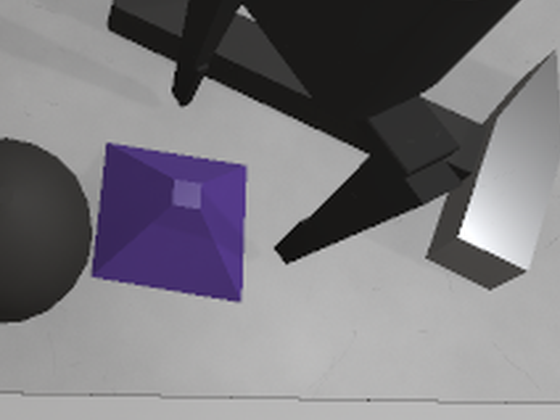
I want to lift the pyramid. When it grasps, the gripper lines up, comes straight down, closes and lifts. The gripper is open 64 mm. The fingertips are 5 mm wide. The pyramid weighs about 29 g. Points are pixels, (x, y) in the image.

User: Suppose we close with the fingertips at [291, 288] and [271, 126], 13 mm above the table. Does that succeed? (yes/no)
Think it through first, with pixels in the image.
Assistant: Way in: clear.
Between the pads: nothing. They close 18 mm to the side of it.
Answer: no
